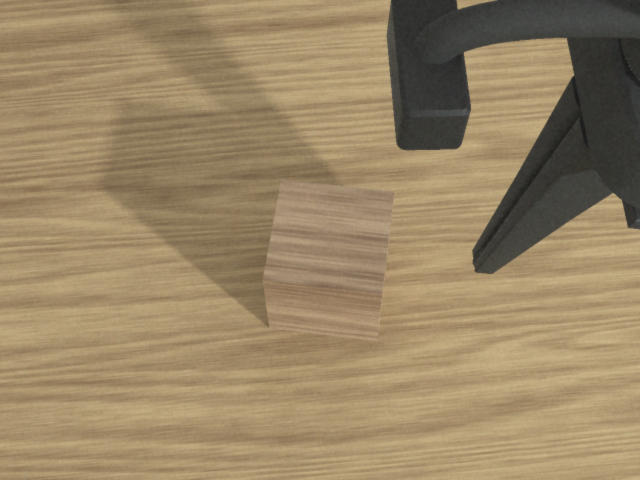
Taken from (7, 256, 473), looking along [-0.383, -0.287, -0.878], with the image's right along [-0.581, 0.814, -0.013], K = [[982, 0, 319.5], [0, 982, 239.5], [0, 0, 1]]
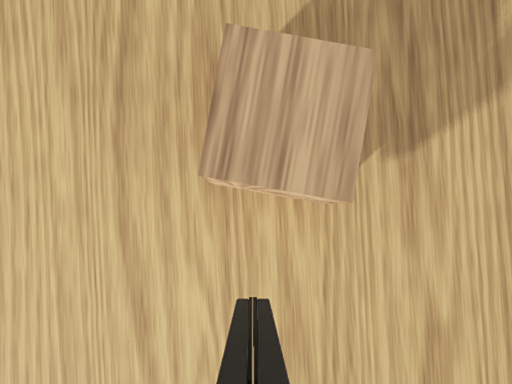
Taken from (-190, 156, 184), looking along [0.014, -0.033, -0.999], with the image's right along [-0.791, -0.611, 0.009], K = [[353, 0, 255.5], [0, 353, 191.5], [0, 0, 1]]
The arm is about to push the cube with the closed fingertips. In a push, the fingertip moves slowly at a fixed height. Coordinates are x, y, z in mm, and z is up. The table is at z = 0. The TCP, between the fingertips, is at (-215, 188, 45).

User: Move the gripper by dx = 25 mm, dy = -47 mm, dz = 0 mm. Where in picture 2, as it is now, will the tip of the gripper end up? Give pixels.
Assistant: (274, 171)

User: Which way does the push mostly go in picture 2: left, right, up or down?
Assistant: up

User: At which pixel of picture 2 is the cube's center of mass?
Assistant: (282, 128)

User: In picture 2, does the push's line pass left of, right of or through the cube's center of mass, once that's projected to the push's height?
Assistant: Through it

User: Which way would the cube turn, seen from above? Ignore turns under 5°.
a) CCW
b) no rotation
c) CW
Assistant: b
